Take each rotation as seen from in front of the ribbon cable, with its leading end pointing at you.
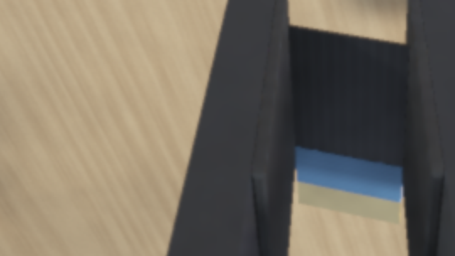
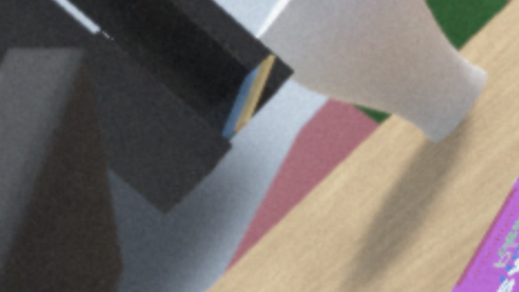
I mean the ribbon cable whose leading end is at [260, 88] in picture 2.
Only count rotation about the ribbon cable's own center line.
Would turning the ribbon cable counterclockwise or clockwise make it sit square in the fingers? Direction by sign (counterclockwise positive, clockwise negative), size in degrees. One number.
-16
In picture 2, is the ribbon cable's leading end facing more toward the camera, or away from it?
Toward
